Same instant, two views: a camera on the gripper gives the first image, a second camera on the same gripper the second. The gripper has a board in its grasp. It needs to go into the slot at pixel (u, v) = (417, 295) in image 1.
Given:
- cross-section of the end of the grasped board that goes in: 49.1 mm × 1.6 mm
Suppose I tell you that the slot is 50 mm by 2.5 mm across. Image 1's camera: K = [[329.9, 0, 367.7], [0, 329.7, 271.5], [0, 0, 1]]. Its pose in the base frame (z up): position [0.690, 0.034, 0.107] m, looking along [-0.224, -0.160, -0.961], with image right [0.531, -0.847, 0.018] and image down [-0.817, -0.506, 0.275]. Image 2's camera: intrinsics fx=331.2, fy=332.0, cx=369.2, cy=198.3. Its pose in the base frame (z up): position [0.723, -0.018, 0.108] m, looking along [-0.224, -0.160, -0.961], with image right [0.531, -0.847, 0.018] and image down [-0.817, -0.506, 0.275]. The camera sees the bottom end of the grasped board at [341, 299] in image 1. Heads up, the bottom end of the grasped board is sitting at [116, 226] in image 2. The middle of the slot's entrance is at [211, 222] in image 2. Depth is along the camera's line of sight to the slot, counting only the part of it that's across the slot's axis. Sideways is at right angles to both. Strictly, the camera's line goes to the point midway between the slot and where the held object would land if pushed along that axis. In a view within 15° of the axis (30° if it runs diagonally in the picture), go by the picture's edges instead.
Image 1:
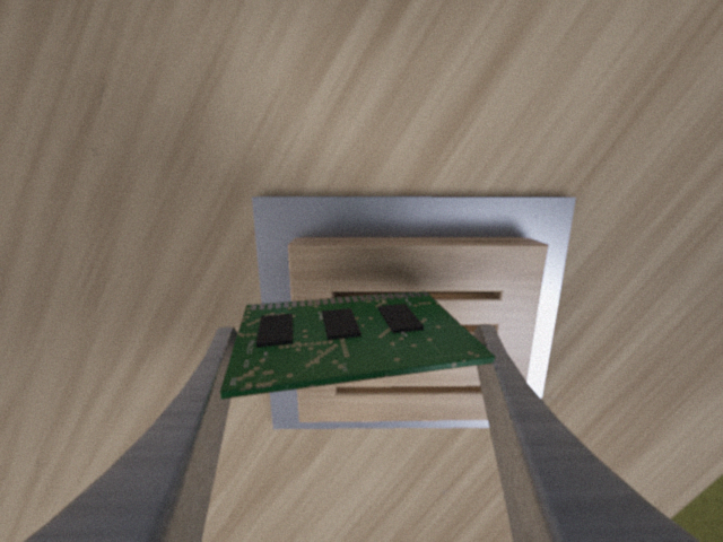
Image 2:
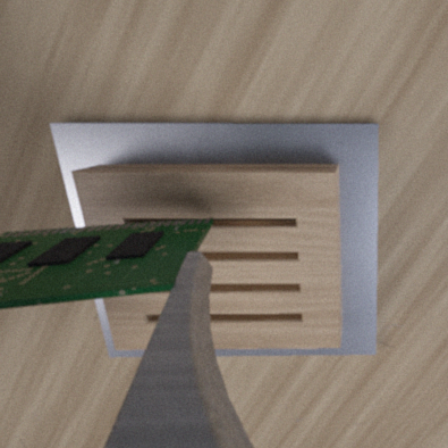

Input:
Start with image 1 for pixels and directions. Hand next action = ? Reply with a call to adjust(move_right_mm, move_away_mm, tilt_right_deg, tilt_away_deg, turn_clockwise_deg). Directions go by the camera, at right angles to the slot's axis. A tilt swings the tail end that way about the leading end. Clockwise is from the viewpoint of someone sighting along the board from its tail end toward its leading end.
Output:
adjust(21.7, 5.0, -11, -4, 0)
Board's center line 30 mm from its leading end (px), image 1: [364, 360]
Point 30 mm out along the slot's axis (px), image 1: [440, 344]
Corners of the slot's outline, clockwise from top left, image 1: [333, 291], [501, 291], [500, 299], [333, 299]
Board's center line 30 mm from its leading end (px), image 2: [39, 287]
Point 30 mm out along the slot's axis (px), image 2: [147, 272]
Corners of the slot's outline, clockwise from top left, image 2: [124, 218], [295, 218], [296, 226], [126, 227]
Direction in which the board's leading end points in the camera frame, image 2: [-0.22, -0.31, 0.93]
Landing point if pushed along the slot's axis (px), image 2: [134, 218]
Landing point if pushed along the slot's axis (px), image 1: [342, 291]
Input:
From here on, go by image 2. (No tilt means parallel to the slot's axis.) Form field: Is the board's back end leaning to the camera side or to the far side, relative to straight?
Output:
The back end leans 9° to the camera side.
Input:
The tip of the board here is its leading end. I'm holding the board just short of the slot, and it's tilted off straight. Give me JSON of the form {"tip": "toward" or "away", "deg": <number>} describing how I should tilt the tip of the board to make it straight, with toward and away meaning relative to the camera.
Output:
{"tip": "toward", "deg": 9}
